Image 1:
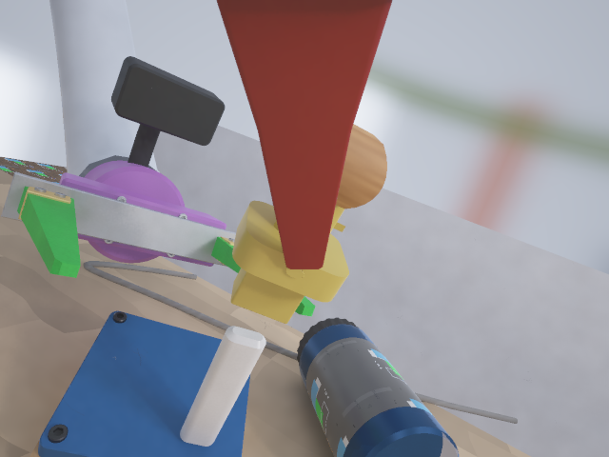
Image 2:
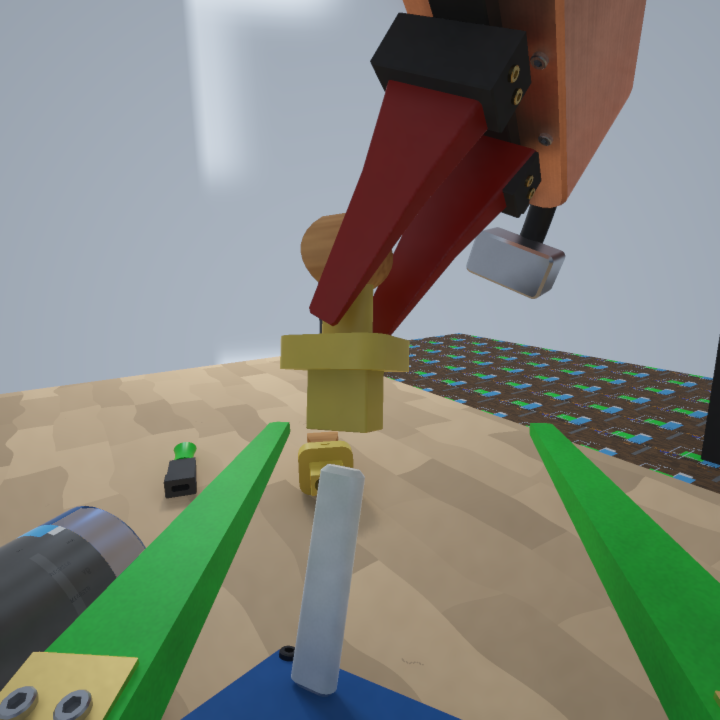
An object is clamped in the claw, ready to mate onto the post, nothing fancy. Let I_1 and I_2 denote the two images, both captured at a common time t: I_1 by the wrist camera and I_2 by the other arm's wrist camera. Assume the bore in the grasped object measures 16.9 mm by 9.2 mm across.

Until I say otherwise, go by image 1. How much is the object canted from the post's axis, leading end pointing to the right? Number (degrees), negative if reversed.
-3
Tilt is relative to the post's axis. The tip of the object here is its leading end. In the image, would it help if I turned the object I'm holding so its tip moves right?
Yes
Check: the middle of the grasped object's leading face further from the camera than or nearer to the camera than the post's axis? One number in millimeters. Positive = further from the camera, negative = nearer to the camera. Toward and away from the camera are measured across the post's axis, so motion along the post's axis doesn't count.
3.5
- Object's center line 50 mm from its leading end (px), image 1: [328, 183]
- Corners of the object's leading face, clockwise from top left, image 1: [233, 280], [286, 301], [287, 325], [229, 303]
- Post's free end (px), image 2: [343, 467]
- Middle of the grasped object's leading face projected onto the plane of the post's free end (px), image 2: [339, 468]
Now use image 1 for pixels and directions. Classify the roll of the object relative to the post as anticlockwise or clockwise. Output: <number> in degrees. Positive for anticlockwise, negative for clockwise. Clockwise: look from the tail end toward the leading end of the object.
0
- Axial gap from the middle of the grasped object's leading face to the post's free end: 12.6 mm
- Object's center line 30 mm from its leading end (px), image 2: [346, 337]
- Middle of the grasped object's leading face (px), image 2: [344, 429]
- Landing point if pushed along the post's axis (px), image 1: [248, 326]
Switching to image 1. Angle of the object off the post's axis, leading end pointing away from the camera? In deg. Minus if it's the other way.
-7
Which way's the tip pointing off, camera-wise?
Toward the camera.
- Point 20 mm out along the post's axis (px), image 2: [352, 407]
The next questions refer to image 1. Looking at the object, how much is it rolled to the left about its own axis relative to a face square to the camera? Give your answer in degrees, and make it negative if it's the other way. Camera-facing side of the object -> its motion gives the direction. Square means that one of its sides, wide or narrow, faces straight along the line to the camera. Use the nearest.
-16
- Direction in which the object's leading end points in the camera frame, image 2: [-0.02, 1.00, -0.05]
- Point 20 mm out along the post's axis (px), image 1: [267, 294]
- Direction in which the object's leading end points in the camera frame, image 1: [-0.47, 0.81, 0.35]
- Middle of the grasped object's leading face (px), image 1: [259, 302]
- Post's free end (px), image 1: [247, 333]
